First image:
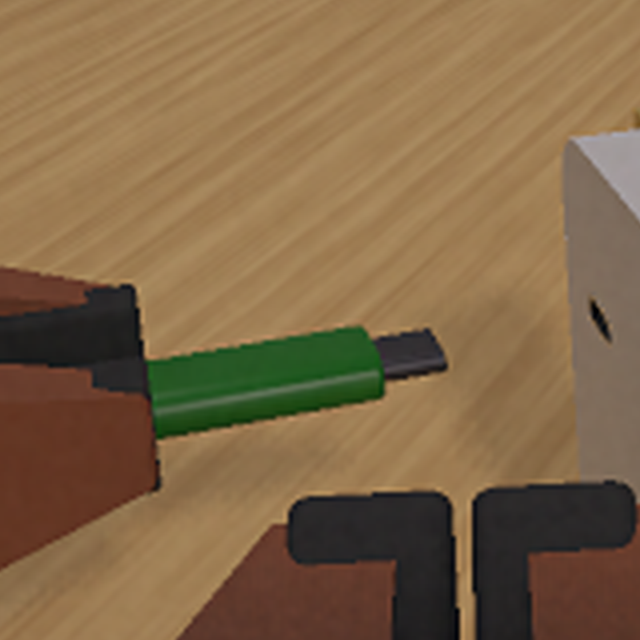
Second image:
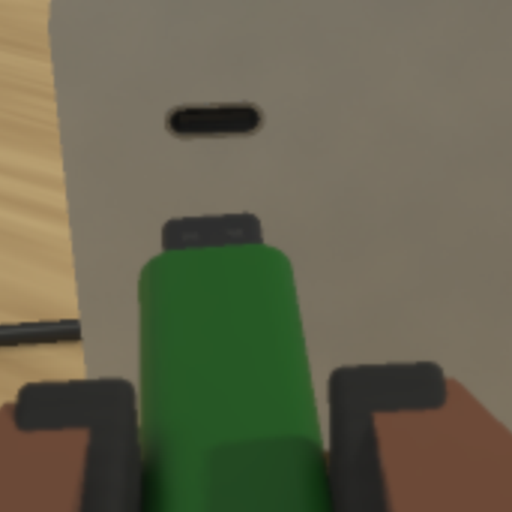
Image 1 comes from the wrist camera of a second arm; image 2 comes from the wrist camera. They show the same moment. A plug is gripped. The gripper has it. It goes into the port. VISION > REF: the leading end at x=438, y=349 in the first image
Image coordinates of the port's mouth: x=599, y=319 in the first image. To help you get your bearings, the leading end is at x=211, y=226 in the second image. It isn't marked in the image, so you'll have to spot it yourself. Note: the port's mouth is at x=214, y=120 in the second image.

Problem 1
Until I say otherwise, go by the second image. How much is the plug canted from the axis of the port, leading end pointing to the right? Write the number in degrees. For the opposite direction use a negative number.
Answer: -3

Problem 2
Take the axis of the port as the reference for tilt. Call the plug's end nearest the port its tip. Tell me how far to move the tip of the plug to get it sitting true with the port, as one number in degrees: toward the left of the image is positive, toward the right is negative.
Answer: -3°

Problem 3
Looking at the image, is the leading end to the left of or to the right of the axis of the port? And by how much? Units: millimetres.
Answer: 0.2 mm left

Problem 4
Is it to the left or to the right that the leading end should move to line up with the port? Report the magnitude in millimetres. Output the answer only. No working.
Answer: 0.2 mm right

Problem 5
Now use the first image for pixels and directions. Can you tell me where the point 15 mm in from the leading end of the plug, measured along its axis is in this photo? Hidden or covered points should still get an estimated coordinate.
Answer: x=298, y=374

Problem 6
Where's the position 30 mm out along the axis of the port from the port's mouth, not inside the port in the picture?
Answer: x=322, y=361

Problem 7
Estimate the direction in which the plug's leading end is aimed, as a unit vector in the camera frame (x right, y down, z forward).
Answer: [0.95, -0.14, 0.28]

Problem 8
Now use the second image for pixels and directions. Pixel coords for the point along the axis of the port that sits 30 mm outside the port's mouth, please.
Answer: x=213, y=303

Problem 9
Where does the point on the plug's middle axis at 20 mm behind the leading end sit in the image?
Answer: x=224, y=372

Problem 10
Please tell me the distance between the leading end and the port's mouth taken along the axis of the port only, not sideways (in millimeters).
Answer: 17.7

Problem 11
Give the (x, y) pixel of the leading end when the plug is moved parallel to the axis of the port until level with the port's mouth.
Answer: x=212, y=127

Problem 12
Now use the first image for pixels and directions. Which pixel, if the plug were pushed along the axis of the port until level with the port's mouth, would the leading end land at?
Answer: x=599, y=325

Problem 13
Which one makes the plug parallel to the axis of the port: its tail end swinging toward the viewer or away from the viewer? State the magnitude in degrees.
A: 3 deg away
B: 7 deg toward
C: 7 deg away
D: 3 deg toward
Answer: A

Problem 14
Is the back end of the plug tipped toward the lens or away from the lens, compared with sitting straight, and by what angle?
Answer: Toward the lens, 3°
